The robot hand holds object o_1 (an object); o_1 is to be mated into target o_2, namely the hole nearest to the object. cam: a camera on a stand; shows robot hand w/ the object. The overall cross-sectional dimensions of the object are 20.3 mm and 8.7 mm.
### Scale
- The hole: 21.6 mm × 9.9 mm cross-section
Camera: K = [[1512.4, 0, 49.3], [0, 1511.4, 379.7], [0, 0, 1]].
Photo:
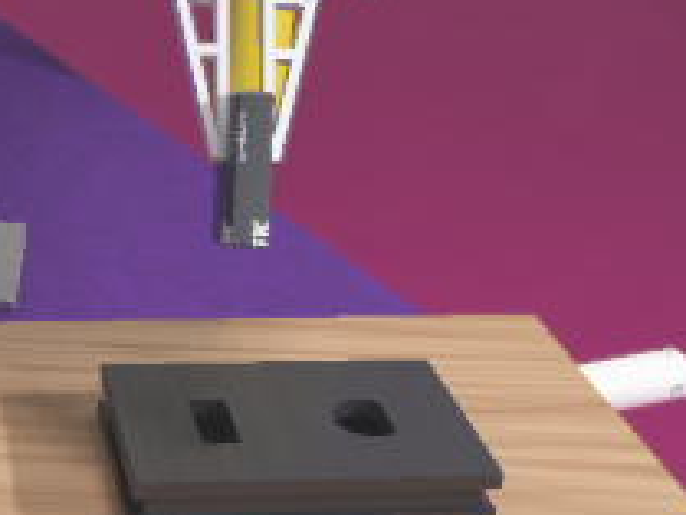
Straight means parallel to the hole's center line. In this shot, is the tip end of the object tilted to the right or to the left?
It's tilted to the right.
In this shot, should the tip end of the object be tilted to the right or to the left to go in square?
It should be tilted to the left.
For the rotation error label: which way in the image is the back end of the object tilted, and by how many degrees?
Left, 3°
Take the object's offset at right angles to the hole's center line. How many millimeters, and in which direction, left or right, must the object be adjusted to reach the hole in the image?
1.3 mm, left
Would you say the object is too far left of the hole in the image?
No
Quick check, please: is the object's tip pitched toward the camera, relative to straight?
Yes
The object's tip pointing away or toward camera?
toward
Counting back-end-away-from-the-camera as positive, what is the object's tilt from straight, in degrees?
21 degrees
